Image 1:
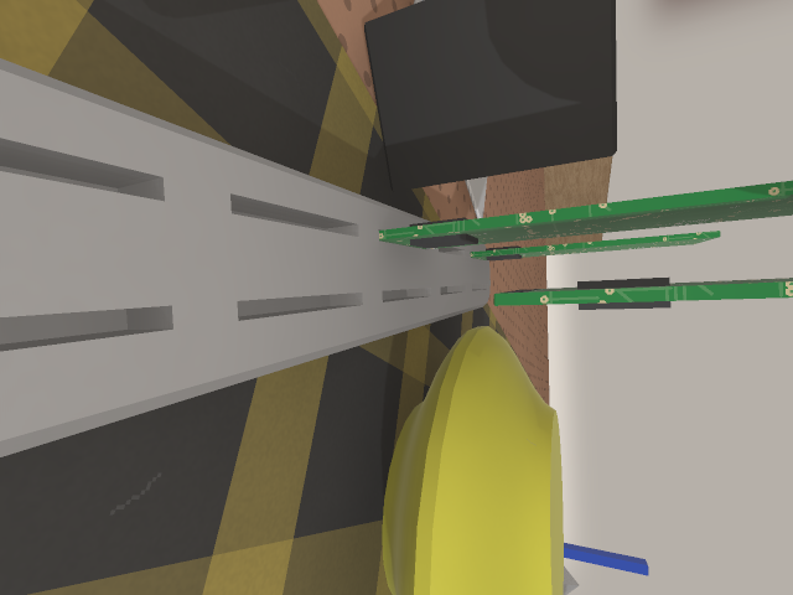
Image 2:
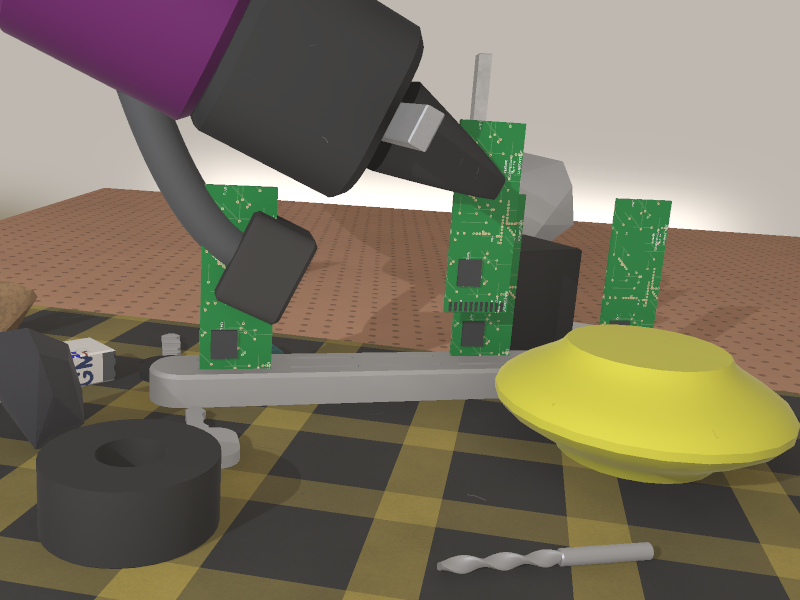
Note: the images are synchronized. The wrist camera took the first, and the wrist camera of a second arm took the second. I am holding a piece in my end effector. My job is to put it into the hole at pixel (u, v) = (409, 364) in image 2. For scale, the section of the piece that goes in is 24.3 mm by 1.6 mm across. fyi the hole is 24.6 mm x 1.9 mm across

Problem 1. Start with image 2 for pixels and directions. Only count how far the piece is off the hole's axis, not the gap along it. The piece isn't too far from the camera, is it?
Yes, it is.
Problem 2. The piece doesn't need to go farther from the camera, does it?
No, it doesn't.
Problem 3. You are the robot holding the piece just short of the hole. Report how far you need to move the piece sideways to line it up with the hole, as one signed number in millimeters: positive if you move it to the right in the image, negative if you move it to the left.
-22.1 mm
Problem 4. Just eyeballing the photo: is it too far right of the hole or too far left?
It's too far right.
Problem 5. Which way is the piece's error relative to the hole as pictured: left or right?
Right
